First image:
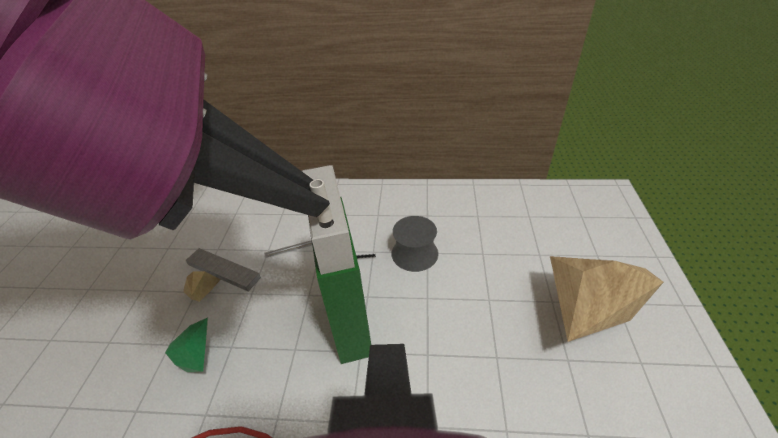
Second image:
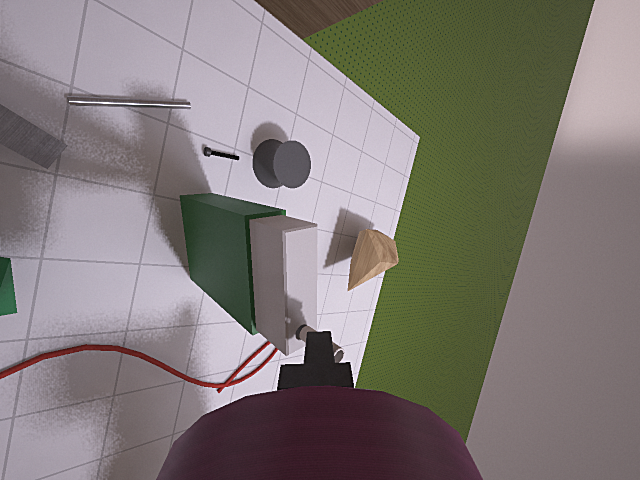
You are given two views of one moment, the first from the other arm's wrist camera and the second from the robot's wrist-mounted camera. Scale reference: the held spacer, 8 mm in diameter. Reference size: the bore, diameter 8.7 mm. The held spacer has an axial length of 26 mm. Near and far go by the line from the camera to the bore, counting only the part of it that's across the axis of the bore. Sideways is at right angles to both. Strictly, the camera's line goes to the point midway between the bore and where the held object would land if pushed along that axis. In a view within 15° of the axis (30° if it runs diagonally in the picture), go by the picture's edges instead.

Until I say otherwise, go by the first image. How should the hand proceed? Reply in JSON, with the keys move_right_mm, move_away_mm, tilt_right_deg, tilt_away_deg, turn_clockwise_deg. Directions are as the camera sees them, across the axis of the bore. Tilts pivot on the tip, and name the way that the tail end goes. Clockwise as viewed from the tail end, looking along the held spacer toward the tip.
{"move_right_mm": -0.2, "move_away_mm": -0.8, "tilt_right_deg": 2, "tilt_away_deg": -2, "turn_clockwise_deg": 0}
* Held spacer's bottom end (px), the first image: (325, 218)
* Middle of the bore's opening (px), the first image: (326, 222)
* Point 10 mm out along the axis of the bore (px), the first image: (323, 210)
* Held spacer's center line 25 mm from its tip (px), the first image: (316, 184)
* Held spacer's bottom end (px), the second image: (305, 333)
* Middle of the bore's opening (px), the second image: (302, 332)
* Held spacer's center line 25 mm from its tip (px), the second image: (338, 355)
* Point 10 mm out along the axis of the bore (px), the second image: (314, 340)
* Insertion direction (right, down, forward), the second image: [-0.67, -0.21, 0.71]
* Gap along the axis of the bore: 2.7 mm
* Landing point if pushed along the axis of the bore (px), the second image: (302, 330)
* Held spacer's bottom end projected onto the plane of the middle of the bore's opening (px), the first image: (326, 221)
